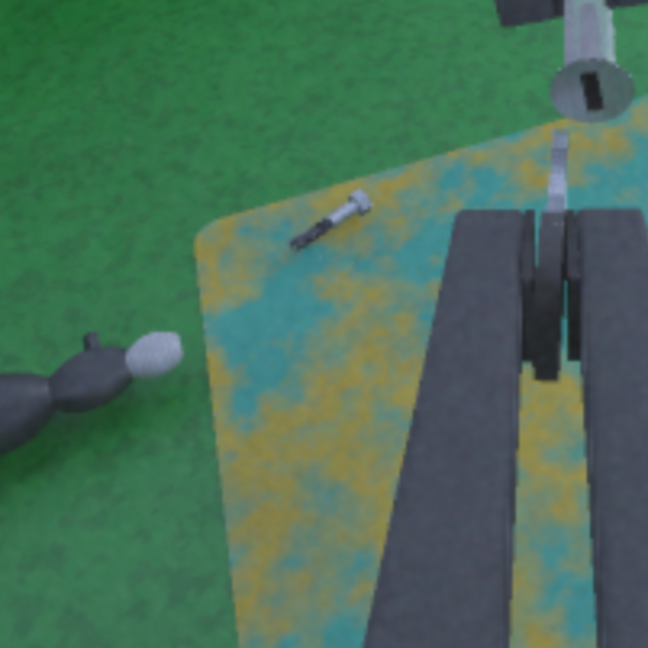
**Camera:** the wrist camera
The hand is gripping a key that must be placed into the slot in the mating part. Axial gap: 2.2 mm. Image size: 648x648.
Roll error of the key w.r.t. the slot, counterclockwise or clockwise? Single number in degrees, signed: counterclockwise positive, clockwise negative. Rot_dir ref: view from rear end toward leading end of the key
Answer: -10
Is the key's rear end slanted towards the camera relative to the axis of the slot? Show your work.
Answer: Leading end at (561, 134)
30 mm back along its center line: (550, 290)
If it were straight, that would be at (560, 277)
The difference has a component of 14.8 px away from the camera
At about 4.3 px/mm, that's 14.8 / 4.3 = 3.4 mm
Its rear end leans asin(3.4 / 30) = 7° that way, so its leading end points towards the camera
Answer: no
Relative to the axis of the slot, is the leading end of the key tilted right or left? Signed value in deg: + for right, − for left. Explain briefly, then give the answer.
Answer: Leading end at (561, 134)
30 mm back along its center line: (550, 290)
If it were straight, that would be at (560, 277)
The difference has a component of 10.1 px left
At about 6.85 px/mm, that's 10.1 / 6.85 = 1.5 mm
Its rear end leans asin(1.5 / 30) = 3° that way, so its leading end points right
Answer: 3
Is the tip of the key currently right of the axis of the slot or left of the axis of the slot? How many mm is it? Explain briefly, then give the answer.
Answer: Leading end at (561, 134), slot at (592, 91)
Gap along the axis ≈ 2.2 mm
Pushed straight in, it lands at (561, 125)
Its miss has a component of 31.3 px left
Scale that way ≈ 5.99 px/mm
Offset = 31.3 / 5.99 = 5.2 mm
Answer: 5.2 mm left
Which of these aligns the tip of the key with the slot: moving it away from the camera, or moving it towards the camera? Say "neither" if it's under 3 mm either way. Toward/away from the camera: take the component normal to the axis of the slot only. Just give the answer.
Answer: towards
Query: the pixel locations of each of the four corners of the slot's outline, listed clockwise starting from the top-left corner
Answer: (579, 73), (597, 71), (604, 109), (587, 111)
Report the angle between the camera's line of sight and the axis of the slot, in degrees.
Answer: 41
